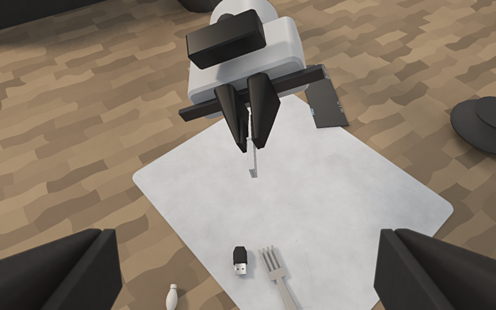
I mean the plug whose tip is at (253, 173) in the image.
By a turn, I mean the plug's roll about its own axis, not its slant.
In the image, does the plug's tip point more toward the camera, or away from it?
Toward
